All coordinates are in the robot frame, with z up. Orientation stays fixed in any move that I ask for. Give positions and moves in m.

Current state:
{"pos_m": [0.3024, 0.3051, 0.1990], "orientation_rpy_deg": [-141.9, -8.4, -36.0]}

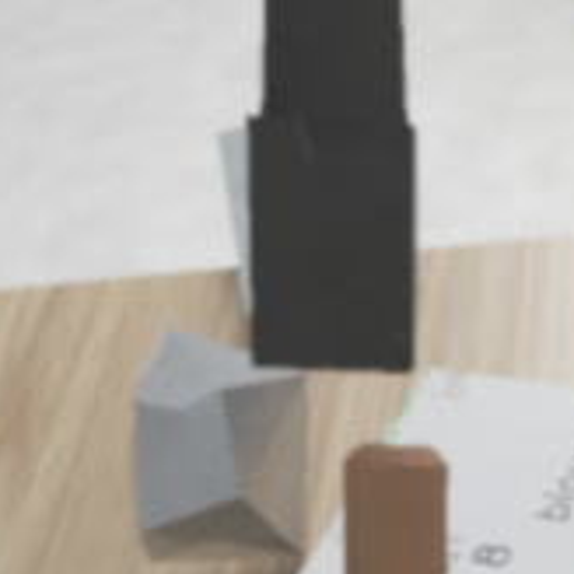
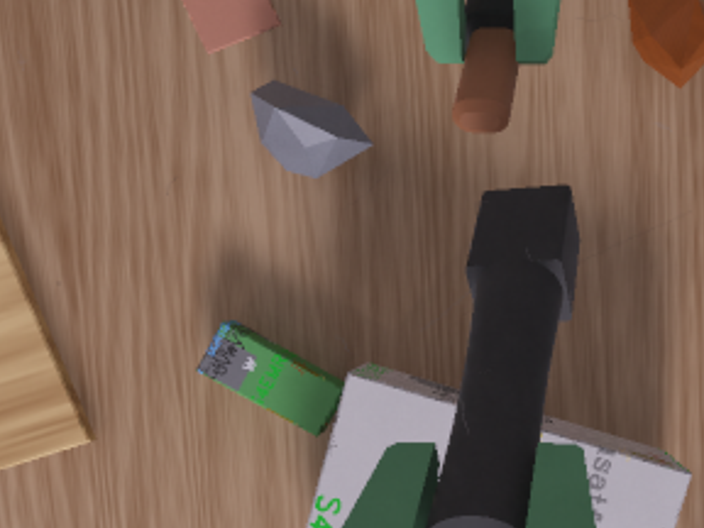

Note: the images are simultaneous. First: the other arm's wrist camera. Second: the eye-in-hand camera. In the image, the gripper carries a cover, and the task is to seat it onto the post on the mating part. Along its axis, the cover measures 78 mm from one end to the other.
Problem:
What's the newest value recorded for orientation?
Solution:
[-141.9, -8.4, -36.0]
